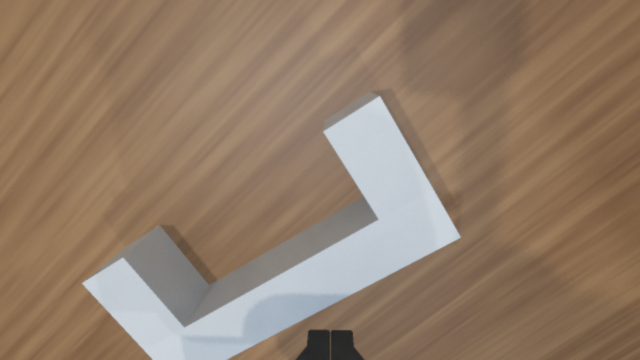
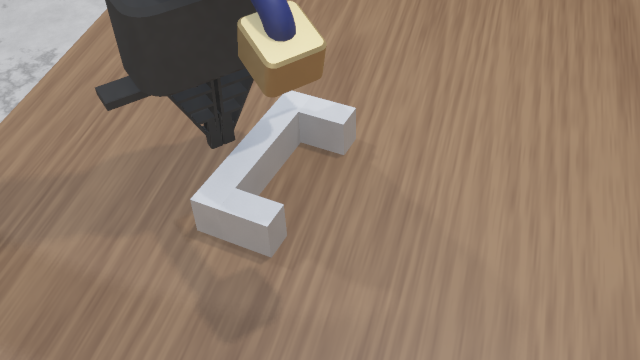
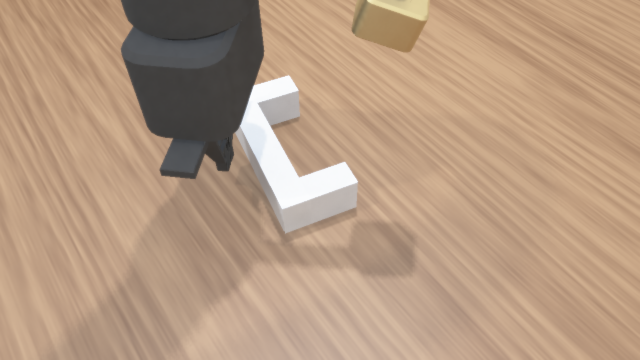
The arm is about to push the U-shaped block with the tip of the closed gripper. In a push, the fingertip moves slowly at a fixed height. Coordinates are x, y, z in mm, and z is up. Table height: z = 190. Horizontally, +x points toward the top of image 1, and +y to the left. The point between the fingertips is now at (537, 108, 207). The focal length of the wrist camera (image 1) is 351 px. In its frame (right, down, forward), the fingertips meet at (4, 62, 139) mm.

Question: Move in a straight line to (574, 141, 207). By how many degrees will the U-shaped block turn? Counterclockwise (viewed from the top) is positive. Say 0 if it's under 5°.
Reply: -30
